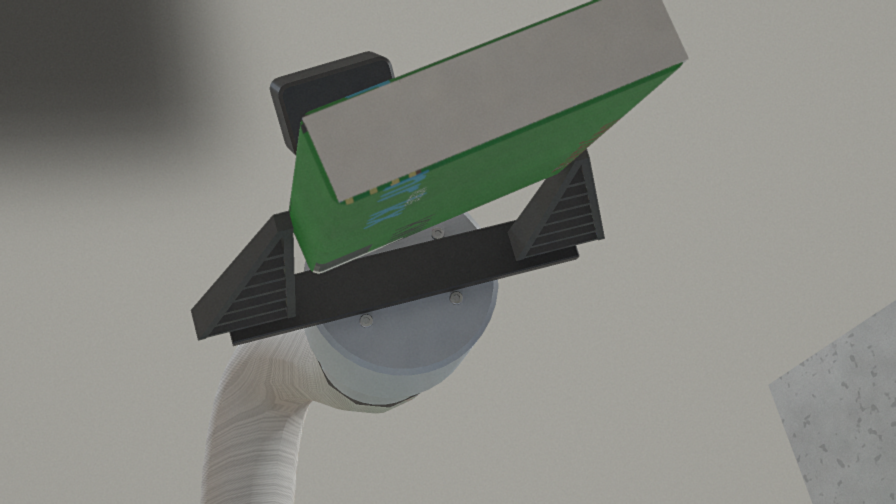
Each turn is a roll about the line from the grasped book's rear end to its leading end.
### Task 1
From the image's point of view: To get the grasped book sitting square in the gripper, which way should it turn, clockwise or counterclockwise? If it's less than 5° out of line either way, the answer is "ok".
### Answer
clockwise
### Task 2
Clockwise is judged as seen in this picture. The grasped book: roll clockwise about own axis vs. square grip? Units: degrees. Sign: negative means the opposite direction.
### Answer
-9
